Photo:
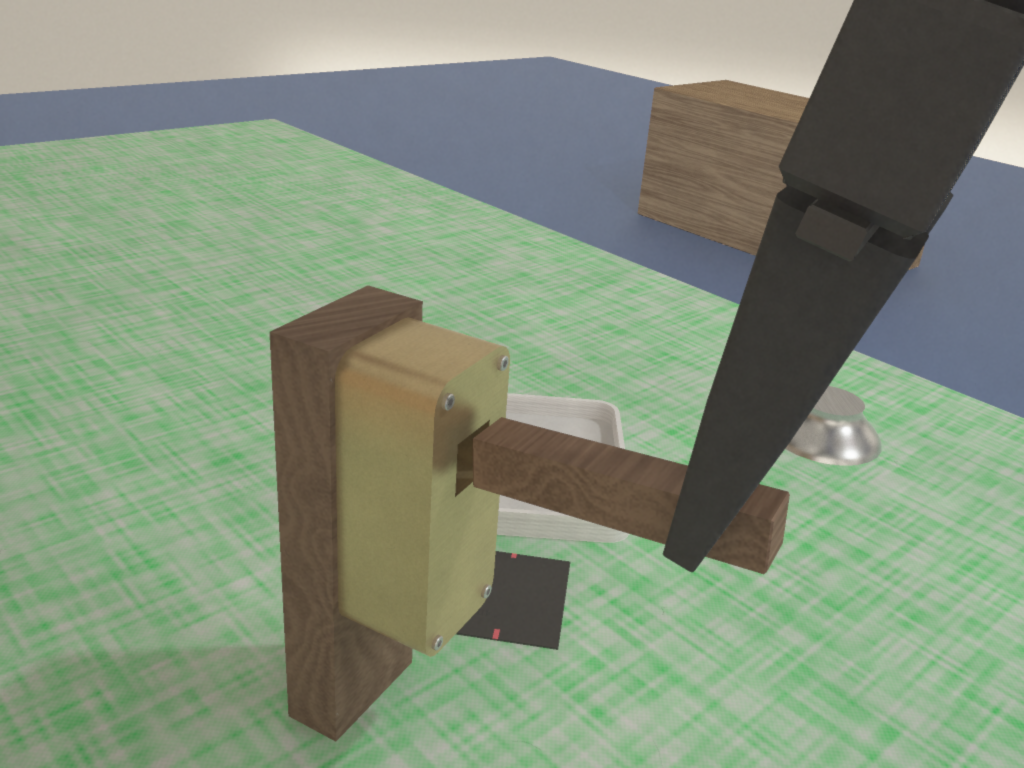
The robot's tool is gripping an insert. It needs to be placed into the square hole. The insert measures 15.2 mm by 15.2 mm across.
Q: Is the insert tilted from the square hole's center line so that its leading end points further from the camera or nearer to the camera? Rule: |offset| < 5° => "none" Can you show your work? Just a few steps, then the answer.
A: Leading end at [485, 451]
50 mm back along its center line: [652, 497]
If it were straight, that would be at [651, 510]
The difference has a component of 2.4 px nearer to the camera
At about 0.96 px/mm, that's 2.4 / 0.96 = 2.5 mm
Its rear end leans asin(2.5 / 50) = 3° that way, so its leading end points further from the camera
Final answer: none
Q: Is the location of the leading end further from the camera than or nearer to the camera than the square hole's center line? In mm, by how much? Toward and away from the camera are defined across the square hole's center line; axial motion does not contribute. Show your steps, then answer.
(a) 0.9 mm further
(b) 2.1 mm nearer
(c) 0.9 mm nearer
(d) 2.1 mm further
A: Leading end at [485, 451], square hole at [472, 458]
Gap along the axis ≈ 4.1 mm
Pushed straight in, it lands at [473, 446]
Its miss has a component of 3.2 px nearer to the camera
Scale that way ≈ 1.49 px/mm
Offset = 3.2 / 1.49 = 2.1 mm
Final answer: b
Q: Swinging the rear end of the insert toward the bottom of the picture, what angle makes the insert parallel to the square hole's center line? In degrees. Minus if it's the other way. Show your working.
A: Leading end at [485, 451]
50 mm back along its center line: [652, 497]
If it were straight, that would be at [651, 510]
The difference has a component of 11.9 px toward the top of the picture
At about 3.88 px/mm, that's 11.9 / 3.88 = 3.1 mm
Its rear end leans asin(3.1 / 50) = 4° that way, so its leading end points toward the bottom of the picture
Final answer: 4
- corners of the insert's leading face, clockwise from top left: [472, 438], [498, 418], [498, 462], [473, 483]
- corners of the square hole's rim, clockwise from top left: [457, 444], [489, 419], [486, 470], [455, 497]
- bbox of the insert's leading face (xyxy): [472, 418, 498, 483]
